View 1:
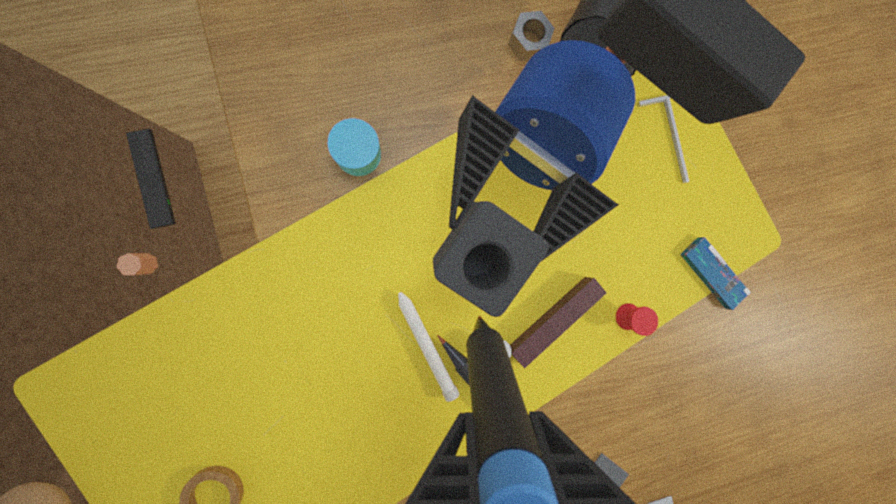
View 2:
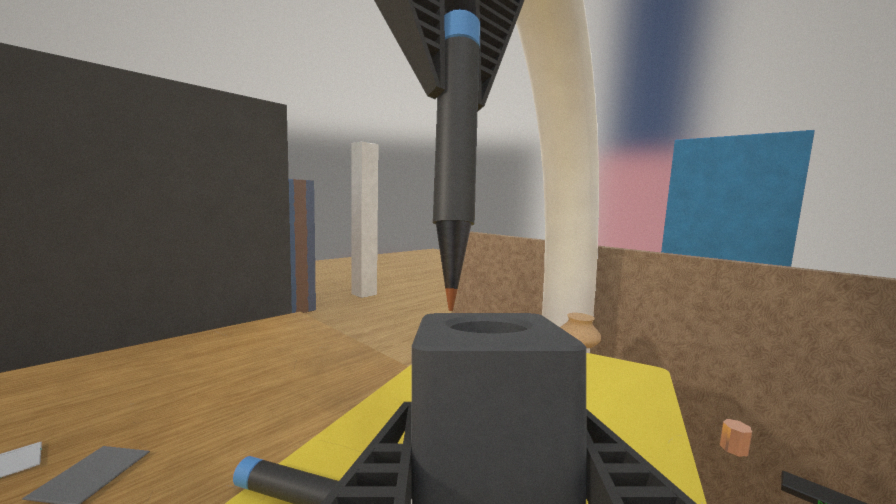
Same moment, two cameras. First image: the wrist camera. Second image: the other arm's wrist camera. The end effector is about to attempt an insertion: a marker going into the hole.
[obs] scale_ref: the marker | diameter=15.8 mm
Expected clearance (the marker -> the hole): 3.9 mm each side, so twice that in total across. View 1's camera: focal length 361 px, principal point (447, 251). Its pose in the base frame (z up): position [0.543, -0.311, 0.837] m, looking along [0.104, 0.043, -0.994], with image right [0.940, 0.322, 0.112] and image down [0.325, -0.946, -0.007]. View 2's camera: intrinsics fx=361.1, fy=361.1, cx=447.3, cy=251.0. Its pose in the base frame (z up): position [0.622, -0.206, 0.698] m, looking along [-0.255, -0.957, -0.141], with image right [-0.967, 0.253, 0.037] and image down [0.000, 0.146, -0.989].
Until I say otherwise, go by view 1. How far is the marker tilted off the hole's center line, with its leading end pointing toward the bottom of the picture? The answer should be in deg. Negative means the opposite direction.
-3

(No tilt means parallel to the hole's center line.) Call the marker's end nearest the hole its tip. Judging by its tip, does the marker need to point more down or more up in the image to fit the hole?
down

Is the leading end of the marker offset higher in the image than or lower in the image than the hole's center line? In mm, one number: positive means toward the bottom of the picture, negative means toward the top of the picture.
25

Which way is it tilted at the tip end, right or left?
right

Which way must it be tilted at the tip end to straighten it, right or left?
left

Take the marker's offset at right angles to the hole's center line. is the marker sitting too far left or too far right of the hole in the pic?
too far left

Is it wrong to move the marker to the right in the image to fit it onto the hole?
No

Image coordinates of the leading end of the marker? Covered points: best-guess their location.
(479, 316)

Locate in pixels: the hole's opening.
(487, 267)

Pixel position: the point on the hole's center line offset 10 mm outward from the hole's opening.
(490, 271)

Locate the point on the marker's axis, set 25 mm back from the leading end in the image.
(483, 337)

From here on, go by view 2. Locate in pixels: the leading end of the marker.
(450, 310)

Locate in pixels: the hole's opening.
(488, 323)

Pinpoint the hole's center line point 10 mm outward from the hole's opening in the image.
(488, 290)

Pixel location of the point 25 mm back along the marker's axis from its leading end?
(452, 243)

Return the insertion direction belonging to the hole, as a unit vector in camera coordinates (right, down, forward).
[0.00, 1.00, 0.00]

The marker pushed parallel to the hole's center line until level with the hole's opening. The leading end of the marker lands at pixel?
(450, 311)

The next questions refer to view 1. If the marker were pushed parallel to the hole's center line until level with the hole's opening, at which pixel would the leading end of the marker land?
(479, 316)

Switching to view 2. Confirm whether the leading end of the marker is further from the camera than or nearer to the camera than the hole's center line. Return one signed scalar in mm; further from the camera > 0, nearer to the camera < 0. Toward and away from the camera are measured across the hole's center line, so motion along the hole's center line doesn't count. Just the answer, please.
22

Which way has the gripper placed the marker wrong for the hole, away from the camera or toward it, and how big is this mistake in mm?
Away from the camera, 22 mm.
